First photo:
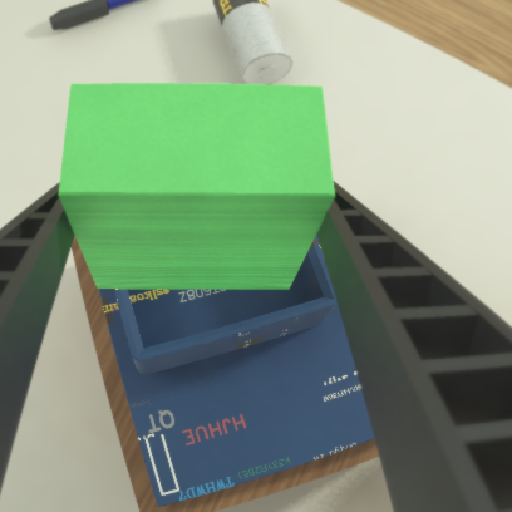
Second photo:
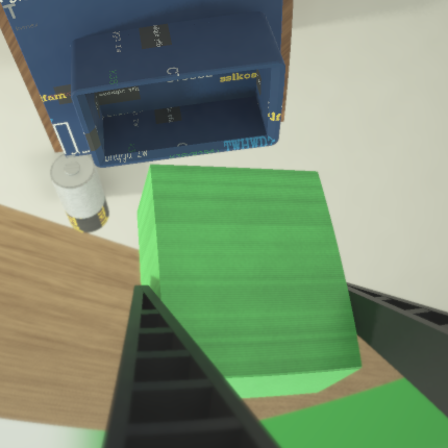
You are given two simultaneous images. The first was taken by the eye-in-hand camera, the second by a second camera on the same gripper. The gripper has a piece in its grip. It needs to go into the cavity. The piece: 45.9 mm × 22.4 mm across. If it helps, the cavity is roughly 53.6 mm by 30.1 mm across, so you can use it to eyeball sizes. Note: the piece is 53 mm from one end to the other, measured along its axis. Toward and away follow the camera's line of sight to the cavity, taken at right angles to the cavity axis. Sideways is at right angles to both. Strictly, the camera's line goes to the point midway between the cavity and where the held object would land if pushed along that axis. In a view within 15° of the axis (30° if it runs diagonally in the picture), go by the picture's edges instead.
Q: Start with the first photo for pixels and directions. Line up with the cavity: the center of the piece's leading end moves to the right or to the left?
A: right
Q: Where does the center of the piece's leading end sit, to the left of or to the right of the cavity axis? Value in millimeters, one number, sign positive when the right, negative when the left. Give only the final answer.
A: -7.9
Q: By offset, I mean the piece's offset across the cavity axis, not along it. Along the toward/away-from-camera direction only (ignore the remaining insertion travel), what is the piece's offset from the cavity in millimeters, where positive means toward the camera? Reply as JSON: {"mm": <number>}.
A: {"mm": 3.1}
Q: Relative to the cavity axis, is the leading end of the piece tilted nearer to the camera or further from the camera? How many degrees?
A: 0 degrees
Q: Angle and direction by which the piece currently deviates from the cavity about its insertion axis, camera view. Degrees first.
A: 16° clockwise
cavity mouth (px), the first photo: (220, 272)
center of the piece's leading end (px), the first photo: (193, 246)
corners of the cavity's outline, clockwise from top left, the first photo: (116, 248), (291, 202), (325, 294), (143, 346)
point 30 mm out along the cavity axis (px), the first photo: (227, 232)
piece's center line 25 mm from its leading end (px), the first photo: (194, 203)
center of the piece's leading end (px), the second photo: (226, 191)
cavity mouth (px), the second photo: (183, 119)
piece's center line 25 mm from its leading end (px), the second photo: (239, 276)
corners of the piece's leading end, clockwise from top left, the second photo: (149, 163), (317, 170), (287, 215), (136, 211)
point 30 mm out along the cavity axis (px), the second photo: (196, 205)
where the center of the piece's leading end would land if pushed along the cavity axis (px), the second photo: (211, 116)
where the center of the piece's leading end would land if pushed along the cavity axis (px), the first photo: (192, 279)
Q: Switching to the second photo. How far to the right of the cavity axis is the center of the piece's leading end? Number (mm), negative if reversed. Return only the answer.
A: 8.4
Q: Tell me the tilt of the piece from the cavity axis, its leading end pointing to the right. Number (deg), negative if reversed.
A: 0
